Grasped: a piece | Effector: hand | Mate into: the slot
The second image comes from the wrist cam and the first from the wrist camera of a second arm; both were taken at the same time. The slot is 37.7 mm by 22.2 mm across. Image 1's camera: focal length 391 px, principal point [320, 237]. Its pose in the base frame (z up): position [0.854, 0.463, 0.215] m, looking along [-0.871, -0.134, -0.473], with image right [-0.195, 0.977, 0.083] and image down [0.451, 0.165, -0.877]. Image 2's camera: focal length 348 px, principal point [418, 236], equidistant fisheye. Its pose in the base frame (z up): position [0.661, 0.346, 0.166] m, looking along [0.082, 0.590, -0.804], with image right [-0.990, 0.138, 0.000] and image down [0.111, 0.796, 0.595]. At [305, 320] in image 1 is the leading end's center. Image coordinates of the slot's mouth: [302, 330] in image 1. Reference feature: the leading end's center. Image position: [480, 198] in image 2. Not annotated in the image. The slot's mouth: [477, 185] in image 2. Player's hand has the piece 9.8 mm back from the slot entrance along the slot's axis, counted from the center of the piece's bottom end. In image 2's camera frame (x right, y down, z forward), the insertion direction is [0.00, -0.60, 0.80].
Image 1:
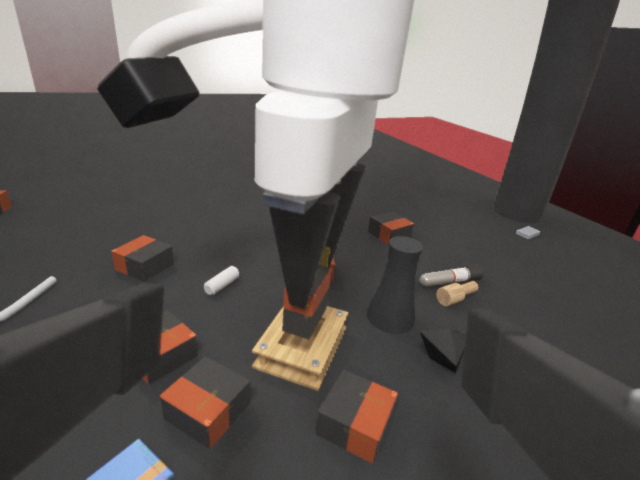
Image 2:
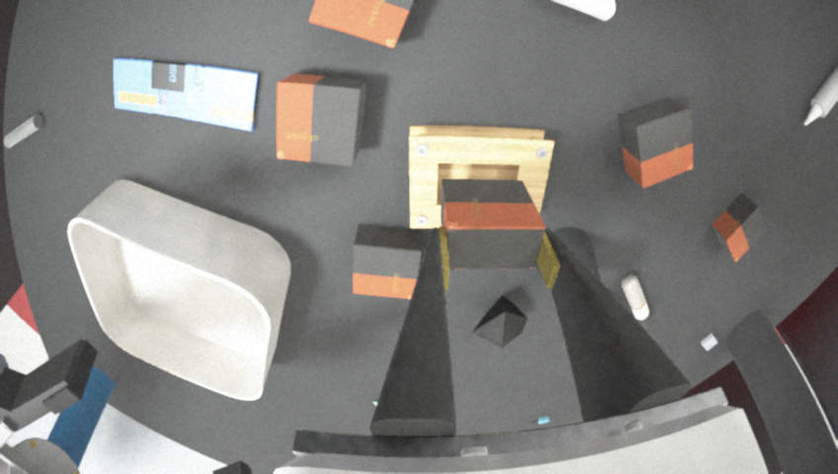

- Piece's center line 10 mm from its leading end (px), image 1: [306, 308]
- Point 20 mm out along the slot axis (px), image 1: [304, 308]
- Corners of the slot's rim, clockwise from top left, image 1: [298, 310], [325, 318], [307, 352], [277, 343]
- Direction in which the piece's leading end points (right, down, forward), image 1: [-0.09, 0.87, 0.48]
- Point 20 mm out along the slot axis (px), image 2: [484, 207]
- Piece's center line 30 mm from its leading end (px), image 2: [492, 239]
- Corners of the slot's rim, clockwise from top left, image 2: [437, 162], [519, 164], [513, 206], [436, 205]
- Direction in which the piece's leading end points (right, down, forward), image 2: [0.00, -0.60, 0.80]
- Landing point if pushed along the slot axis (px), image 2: [477, 187]
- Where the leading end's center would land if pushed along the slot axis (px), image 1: [304, 330]

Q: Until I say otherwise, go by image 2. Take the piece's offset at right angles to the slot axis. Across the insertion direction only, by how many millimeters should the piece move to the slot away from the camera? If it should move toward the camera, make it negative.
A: -1.2 mm

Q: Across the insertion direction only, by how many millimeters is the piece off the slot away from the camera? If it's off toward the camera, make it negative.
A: +1.2 mm

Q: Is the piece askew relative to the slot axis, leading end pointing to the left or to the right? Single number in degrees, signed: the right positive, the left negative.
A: 0

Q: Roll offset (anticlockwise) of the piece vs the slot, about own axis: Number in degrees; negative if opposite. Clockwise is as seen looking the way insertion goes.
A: 0

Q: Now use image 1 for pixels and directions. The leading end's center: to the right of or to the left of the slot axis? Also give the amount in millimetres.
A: Right, 1.2 mm

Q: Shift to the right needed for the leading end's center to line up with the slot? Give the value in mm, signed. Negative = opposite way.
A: -1.2
